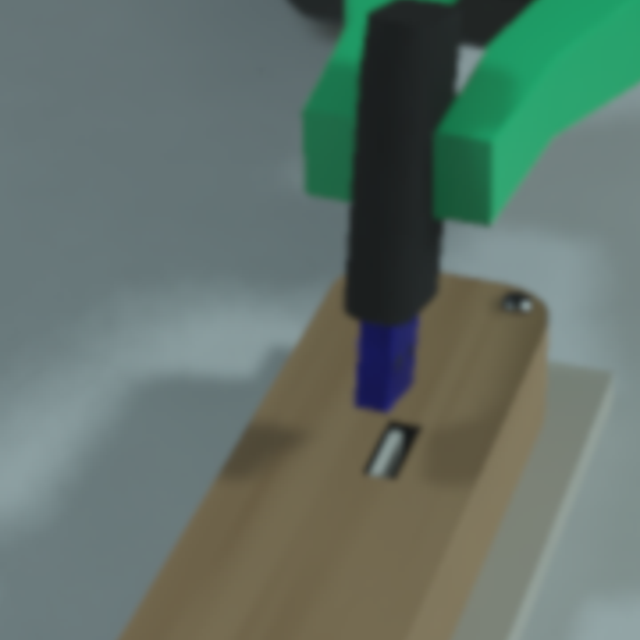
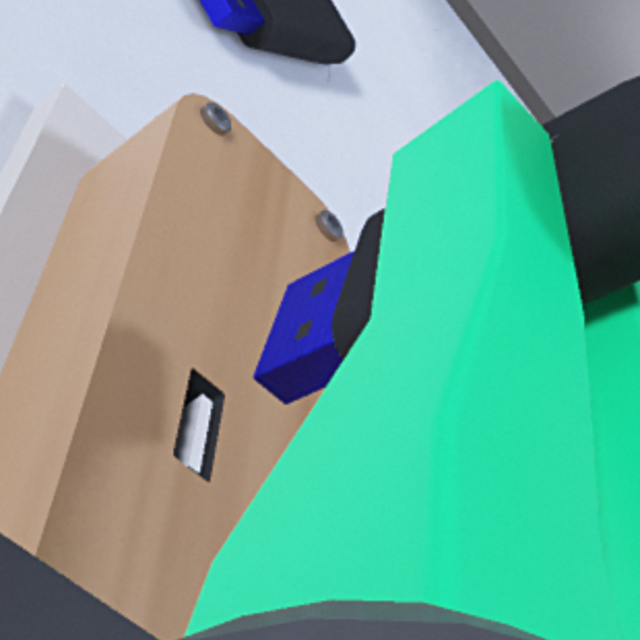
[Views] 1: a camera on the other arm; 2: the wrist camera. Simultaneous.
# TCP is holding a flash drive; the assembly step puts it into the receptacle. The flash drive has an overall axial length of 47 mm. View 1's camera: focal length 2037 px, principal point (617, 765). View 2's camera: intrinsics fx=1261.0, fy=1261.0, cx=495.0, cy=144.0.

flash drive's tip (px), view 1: (383, 396)
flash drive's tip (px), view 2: (285, 343)

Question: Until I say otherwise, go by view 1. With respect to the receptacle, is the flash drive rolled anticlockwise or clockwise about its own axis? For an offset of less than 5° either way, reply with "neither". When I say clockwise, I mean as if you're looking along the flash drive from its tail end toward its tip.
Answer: neither

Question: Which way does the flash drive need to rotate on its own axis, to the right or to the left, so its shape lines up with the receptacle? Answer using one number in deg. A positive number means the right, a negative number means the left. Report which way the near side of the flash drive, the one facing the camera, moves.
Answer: 0
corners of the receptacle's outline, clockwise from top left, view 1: (388, 419), (423, 426), (396, 480), (360, 473)
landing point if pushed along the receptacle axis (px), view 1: (385, 463)

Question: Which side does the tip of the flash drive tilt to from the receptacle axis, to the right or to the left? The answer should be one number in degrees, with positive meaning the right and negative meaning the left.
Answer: -5

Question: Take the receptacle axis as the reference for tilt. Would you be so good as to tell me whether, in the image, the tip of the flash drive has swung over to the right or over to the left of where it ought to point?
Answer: It has swung 5° over to the left.

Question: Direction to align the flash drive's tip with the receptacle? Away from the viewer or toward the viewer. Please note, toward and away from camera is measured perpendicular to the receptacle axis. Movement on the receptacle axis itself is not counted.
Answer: away

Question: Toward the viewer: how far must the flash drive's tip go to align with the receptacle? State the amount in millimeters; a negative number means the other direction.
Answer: -3.0
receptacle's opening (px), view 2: (200, 423)
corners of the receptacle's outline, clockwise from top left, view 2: (191, 366), (225, 393), (209, 484), (172, 455)
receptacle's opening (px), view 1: (392, 449)
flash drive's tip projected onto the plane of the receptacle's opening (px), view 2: (204, 400)
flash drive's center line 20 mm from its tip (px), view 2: (444, 267)

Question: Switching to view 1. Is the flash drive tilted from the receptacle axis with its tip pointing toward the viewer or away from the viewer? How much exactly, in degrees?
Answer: 15° toward

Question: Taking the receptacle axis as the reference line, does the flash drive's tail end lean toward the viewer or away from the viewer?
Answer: away
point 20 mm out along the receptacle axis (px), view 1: (389, 319)
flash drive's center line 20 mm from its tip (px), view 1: (396, 240)

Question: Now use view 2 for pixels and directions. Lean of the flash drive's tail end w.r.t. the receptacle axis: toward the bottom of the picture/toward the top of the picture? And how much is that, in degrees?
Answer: 7° down

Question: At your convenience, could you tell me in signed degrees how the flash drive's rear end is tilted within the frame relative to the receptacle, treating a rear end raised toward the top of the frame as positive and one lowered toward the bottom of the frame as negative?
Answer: -7°
